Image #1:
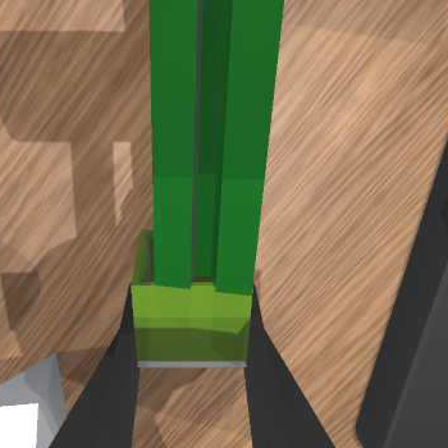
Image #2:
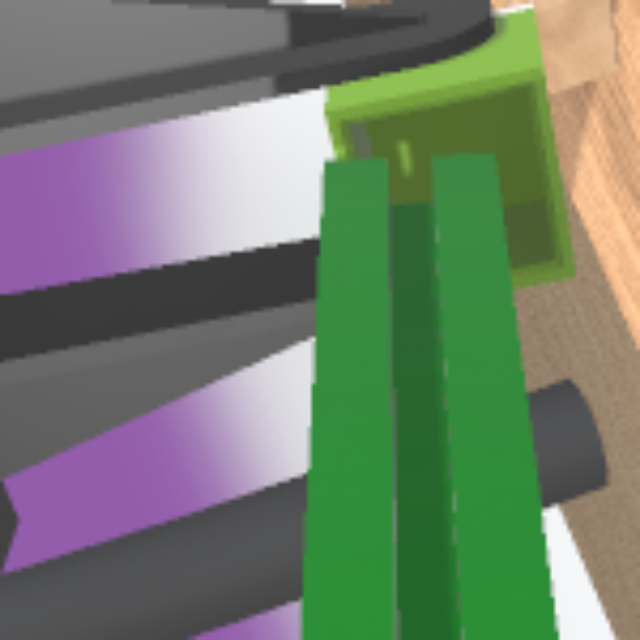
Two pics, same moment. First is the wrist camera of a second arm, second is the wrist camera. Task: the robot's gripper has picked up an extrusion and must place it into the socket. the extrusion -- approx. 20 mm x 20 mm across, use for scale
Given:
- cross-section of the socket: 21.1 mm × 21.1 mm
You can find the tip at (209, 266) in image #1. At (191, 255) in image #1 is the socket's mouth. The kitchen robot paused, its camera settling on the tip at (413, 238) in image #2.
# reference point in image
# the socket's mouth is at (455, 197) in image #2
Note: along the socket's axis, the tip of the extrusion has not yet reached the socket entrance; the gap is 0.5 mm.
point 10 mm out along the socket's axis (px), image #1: (191, 215)
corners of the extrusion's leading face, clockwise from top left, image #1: (173, 241), (257, 249), (251, 295), (154, 285)
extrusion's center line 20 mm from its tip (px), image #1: (213, 178)
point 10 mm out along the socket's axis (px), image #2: (456, 232)
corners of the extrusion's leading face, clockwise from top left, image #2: (323, 160), (494, 152), (498, 311), (338, 319)
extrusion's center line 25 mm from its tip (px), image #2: (418, 338)
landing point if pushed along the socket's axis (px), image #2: (413, 236)
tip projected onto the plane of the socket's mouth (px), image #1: (209, 268)
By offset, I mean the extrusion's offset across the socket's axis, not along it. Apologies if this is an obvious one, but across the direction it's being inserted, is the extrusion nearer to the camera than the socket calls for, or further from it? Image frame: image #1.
nearer
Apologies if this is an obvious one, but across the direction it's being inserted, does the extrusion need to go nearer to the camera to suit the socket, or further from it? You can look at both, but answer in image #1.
further
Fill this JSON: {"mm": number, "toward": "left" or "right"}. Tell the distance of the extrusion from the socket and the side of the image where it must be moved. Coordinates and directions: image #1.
{"mm": 3.9, "toward": "left"}
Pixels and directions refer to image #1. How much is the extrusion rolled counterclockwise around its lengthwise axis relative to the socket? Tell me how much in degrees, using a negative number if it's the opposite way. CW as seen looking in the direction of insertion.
-9
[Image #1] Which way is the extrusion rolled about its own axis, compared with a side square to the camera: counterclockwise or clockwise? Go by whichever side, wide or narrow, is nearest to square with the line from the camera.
clockwise
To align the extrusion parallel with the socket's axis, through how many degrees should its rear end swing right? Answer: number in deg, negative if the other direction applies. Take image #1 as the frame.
-1
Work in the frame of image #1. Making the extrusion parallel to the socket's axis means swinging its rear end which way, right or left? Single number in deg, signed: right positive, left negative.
-1
